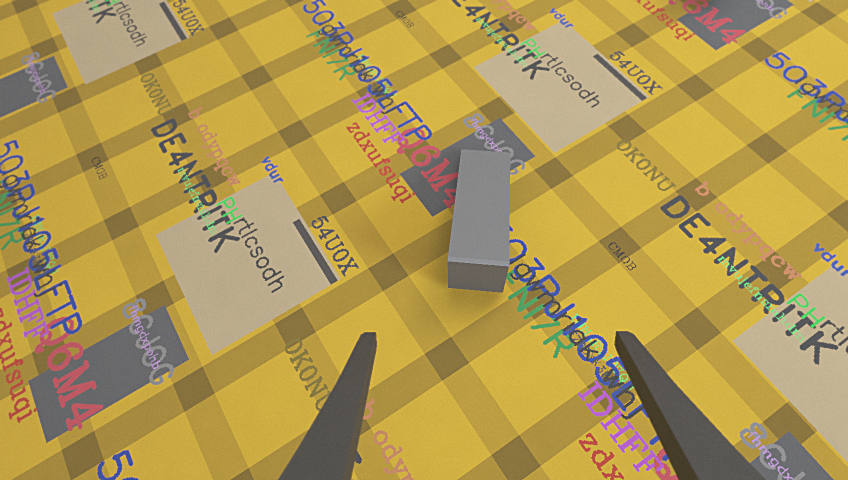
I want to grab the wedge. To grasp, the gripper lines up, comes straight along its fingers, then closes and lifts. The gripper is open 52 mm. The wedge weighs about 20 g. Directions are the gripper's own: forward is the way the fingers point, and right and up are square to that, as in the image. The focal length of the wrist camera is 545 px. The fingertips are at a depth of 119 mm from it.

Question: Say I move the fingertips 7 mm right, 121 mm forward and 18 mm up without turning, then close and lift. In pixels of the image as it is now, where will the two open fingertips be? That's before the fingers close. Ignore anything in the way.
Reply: (424, 138) and (551, 136)

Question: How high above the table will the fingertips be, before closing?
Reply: 28 mm

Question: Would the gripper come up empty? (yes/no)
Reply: yes
